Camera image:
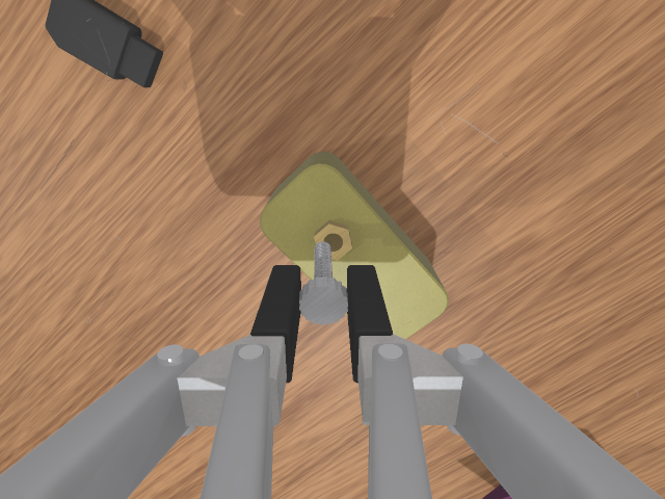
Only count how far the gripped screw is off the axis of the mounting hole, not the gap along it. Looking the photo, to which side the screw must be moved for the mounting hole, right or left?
Right
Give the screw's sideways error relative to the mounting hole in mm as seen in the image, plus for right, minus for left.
-3.7 mm
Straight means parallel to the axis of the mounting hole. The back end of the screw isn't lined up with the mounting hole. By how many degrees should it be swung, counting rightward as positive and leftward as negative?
-3°
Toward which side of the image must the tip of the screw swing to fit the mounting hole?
Right
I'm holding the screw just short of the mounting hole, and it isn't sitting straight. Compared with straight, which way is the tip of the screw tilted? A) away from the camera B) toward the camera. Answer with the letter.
B
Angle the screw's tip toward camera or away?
away
